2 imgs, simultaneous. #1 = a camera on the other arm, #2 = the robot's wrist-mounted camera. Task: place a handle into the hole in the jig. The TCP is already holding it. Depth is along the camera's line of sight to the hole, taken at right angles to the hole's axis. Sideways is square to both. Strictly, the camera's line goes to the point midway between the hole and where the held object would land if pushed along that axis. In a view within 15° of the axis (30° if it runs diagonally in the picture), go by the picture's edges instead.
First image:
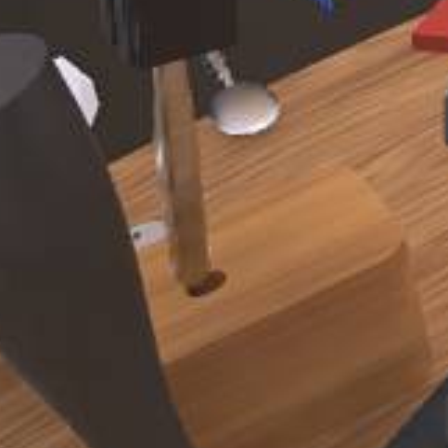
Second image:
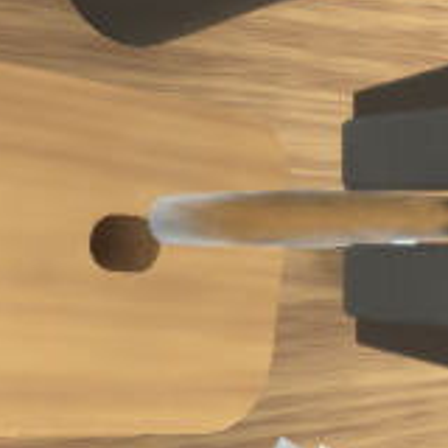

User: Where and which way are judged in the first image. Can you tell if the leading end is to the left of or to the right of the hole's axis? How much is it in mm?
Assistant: 2.8 mm left

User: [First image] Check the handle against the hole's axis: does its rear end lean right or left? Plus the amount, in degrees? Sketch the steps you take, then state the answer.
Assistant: Leading end at (192, 280)
50 mm back along its center line: (172, 99)
If it were straight, that would be at (126, 111)
The difference has a component of 47.5 px right
At about 4.57 px/mm, that's 47.5 / 4.57 = 10.4 mm
Its rear end leans asin(10.4 / 50) = 12° that way, so its leading end points left
So: 12° right

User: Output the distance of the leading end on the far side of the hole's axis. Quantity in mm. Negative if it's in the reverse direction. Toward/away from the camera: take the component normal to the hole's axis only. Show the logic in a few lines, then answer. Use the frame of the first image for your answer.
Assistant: The first image: leading end at (192, 280), hole at (206, 283)
The second image: leading end at (171, 219), hole at (125, 243)
Let g be the gap along the axis, d the offset away from the first image's camera, and s the offset to the right in the first image
s ≈ -2.8 mm
In the first image it looks 1.9 mm out along the axis: 0.78 g + 0.62 d = 1.9
In the second image it looks -3.8 mm across the axis (down is positive): 1.0 d - 0.06 s = -3.8
Solving: g = 5.6 mm, d = -4.0 mm
So: -4.0
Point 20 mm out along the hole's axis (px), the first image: (181, 222)
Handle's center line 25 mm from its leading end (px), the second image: (259, 218)
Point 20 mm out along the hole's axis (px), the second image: (217, 253)
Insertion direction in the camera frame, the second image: [-0.73, -0.05, 0.68]
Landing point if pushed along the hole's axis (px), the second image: (146, 217)
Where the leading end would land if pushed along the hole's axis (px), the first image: (199, 297)

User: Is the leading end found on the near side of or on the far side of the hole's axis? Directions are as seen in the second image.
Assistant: Far side

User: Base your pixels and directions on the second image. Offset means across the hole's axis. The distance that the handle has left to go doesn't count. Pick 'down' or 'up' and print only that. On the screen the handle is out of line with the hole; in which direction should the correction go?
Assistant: down

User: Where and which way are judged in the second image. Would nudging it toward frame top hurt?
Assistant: Yes
